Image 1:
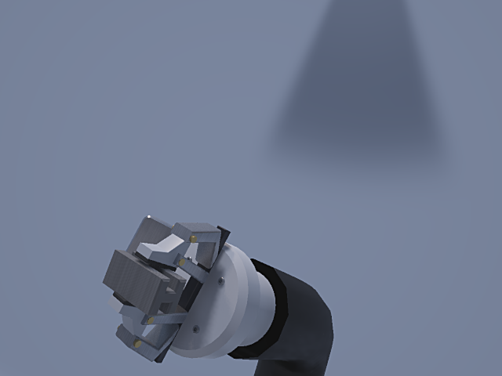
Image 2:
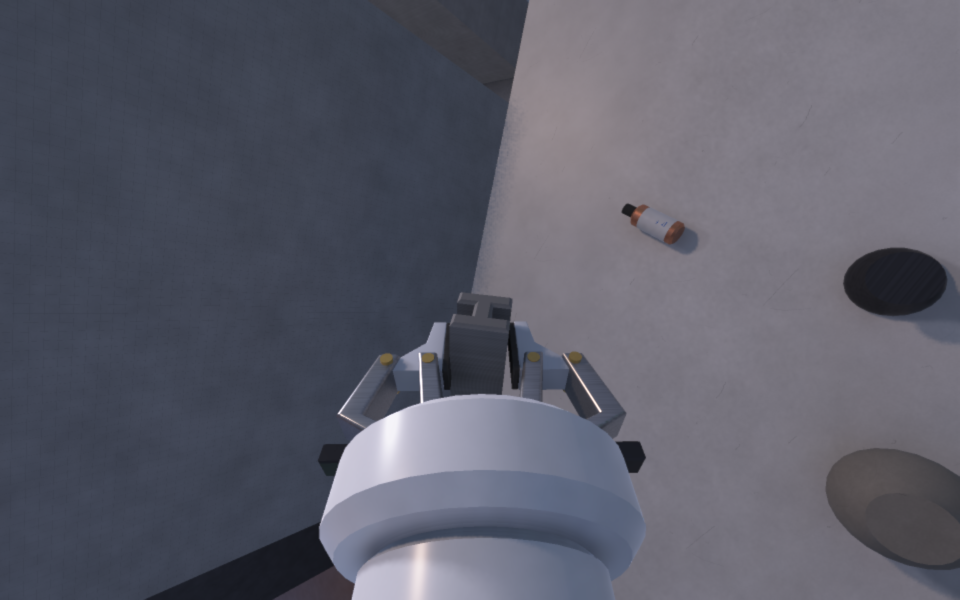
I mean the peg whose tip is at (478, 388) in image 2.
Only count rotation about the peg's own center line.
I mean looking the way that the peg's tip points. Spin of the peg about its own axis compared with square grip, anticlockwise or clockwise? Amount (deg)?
8 deg clockwise
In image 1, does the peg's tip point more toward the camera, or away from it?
Toward
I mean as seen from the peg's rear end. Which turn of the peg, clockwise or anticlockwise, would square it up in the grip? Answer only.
Anticlockwise
